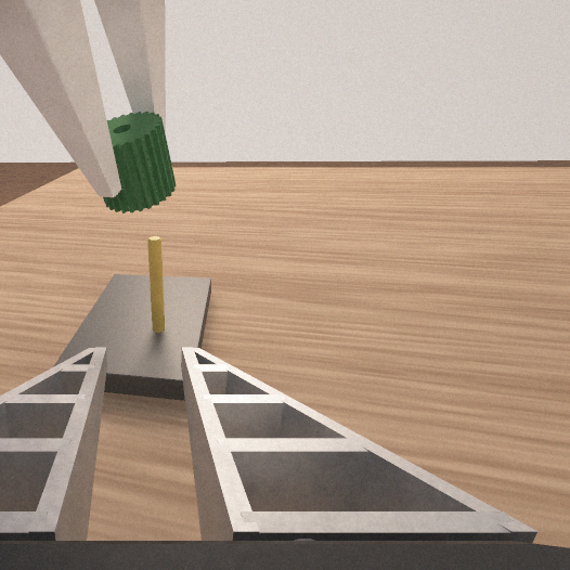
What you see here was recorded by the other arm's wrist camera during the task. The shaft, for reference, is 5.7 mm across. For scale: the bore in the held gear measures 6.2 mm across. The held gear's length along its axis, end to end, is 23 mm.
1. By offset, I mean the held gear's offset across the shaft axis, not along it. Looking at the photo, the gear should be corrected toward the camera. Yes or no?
No
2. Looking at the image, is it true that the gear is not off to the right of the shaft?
Yes
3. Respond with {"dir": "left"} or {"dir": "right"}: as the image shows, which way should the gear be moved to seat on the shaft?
{"dir": "right"}
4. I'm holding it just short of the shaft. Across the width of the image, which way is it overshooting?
To the left.
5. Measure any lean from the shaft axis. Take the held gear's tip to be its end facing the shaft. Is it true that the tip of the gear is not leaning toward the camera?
Yes
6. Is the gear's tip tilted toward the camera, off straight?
No.
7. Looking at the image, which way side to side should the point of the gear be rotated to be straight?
Left
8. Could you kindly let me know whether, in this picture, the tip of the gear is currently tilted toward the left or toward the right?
The tip is tilted toward the right.
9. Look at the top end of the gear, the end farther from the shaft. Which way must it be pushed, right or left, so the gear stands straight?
Right
